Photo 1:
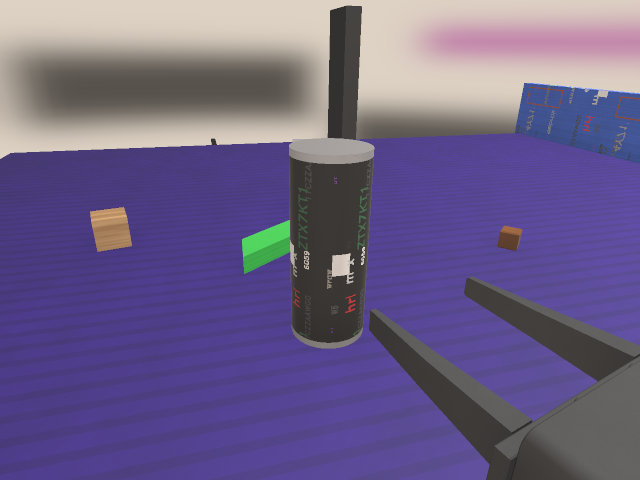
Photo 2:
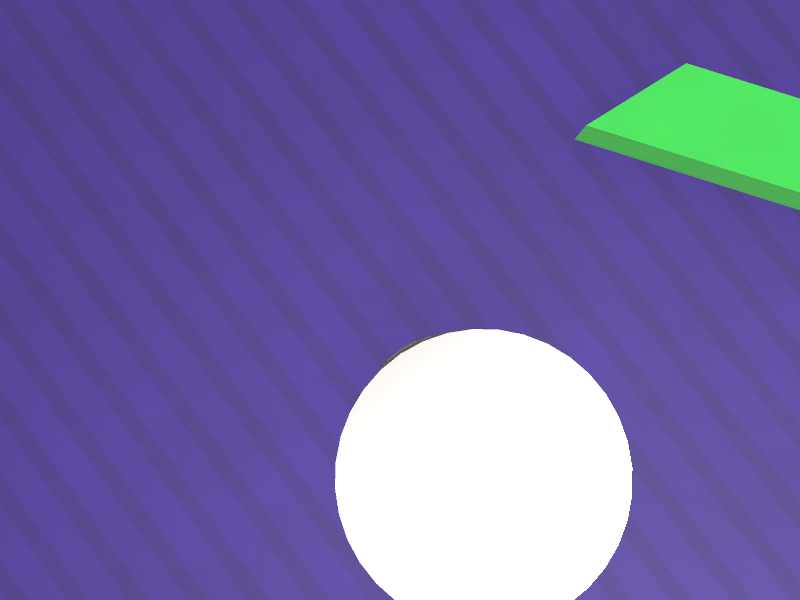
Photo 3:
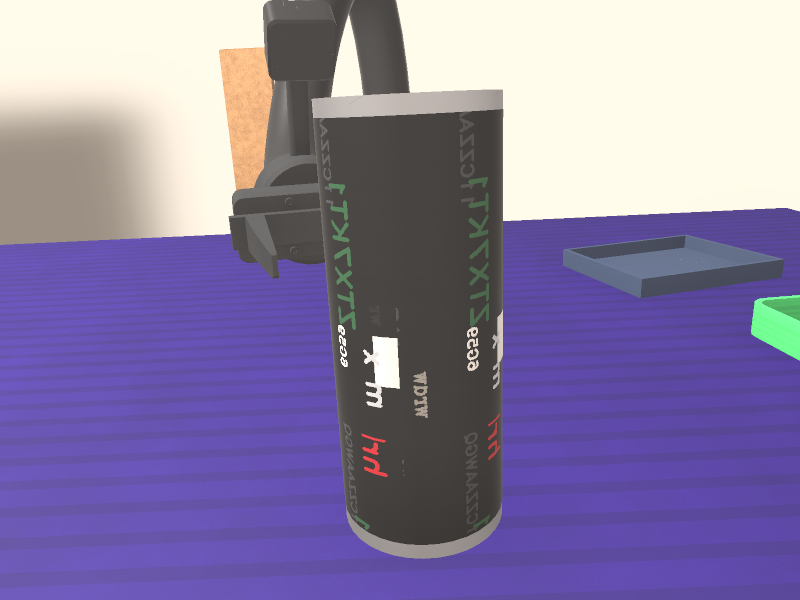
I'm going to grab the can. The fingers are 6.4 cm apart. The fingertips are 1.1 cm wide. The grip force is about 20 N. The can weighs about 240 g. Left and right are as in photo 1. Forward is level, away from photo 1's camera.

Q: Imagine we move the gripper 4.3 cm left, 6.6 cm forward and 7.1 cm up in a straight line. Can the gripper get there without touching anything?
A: Yes.
